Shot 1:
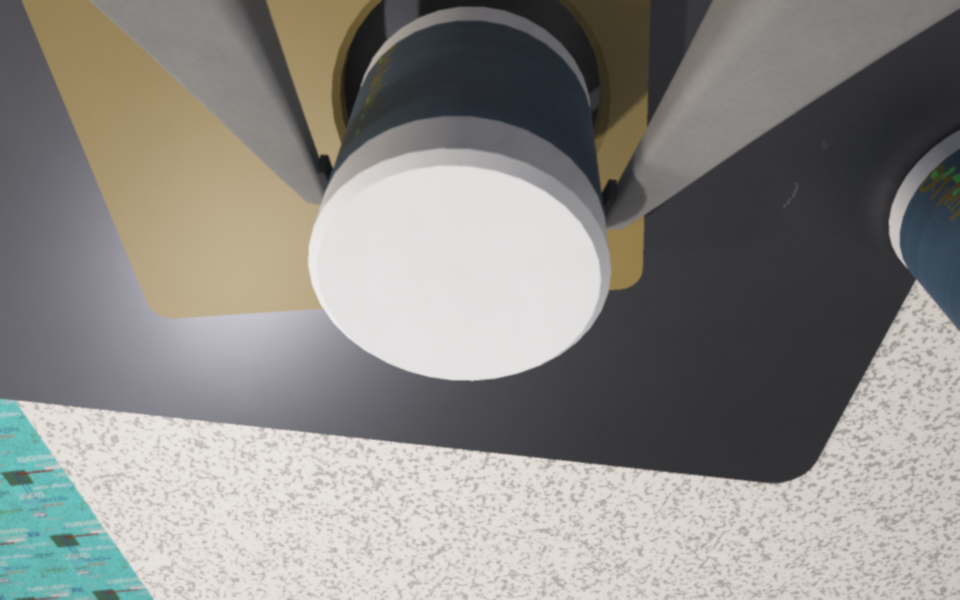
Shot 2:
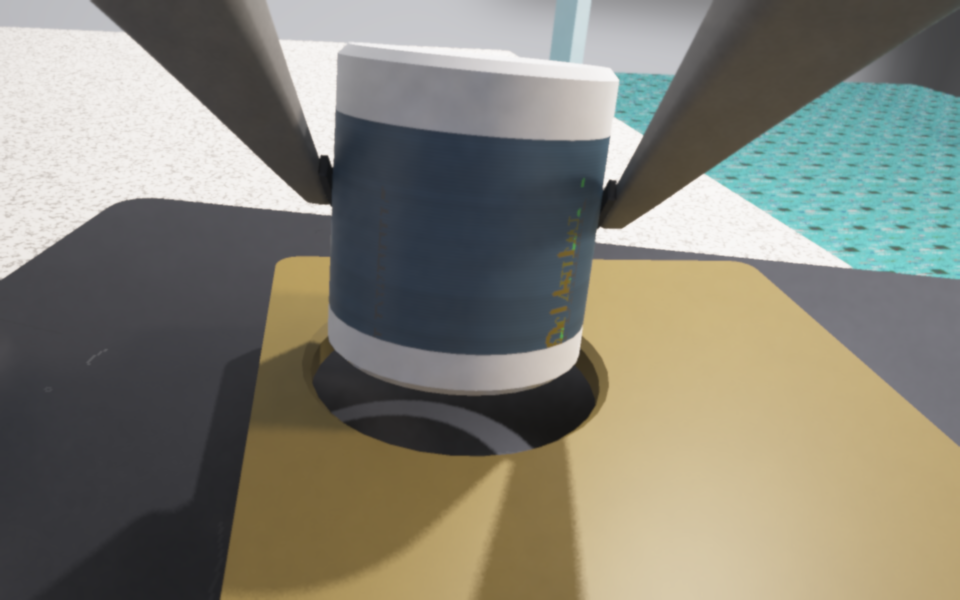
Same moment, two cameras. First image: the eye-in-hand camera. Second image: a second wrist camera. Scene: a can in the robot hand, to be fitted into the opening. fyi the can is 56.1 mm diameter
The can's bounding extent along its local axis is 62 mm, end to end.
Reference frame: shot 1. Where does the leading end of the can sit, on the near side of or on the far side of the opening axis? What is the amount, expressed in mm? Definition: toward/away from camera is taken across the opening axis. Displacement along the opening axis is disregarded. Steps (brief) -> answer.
Shot 1: leading end at x=474, y=117, opening at x=470, y=109
Shot 2: leading end at x=453, y=344, opening at x=457, y=359
Let g be the gap along the axis, d the offset away from shot 1's camera, and s the offset to the right in shot 1
s ≈ 1.1 mm
In shot 1 it looks 1.8 mm out along the axis: 0.35 g + 0.94 d - 0.01 s = 1.8
In shot 2 it looks 3.5 mm out along the axis: 0.85 g + 0.52 d = 3.5
Solving: g = 3.8 mm, d = 0.5 mm
Answer: far side, 0.5 mm
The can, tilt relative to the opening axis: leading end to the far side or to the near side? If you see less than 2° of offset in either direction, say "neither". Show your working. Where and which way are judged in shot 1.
If it were straight, the can would be seen about 21° from end-on
It's seen about 29° from end-on
Its tail end leans 29 - 21 = 8° to the far side, so its leading end points to the near side
Answer: near side
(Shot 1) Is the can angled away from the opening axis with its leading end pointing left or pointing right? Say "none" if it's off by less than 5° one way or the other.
none
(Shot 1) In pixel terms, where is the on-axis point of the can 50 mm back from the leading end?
x=462, y=244
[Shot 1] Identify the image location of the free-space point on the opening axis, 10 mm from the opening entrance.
x=469, y=124
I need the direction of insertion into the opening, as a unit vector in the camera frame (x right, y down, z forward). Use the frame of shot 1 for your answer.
[0.02, -0.57, 0.82]
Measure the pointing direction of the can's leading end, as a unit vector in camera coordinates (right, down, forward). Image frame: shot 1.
[0.04, -0.68, 0.74]
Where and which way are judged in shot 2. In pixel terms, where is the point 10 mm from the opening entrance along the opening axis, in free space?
x=460, y=321
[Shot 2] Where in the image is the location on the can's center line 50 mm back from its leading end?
x=474, y=118
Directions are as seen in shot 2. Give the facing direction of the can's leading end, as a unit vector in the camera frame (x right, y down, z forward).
[-0.09, 0.94, 0.32]
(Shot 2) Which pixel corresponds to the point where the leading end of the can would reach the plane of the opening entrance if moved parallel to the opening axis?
x=452, y=358
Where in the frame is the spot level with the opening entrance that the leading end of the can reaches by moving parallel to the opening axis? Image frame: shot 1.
x=475, y=111
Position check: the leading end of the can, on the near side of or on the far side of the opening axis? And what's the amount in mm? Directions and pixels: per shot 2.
far side, 0.5 mm
